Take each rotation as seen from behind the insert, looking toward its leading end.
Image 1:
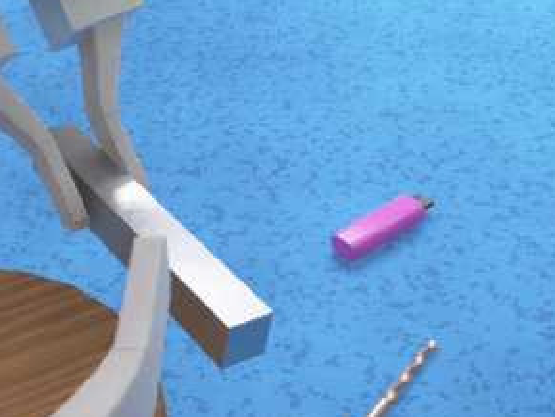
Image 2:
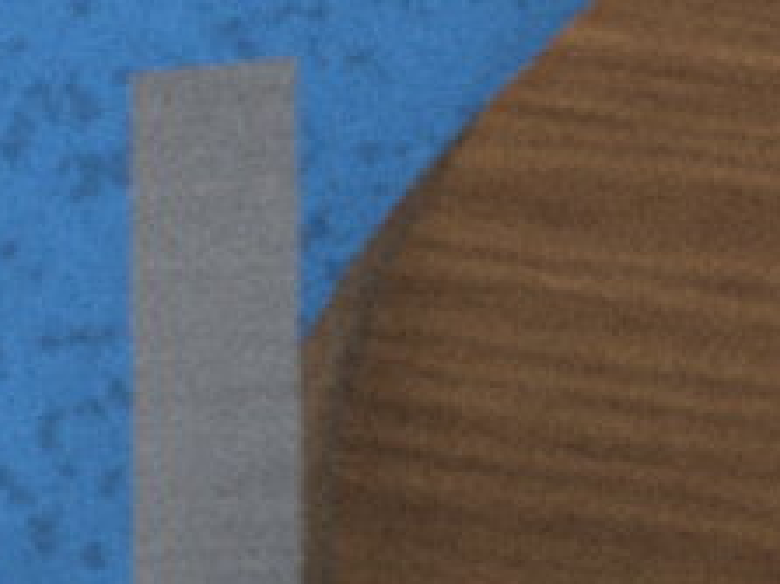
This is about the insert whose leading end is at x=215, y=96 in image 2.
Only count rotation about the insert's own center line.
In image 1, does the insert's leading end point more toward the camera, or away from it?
toward
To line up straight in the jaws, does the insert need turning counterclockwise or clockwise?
clockwise
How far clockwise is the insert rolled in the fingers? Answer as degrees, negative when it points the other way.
-14
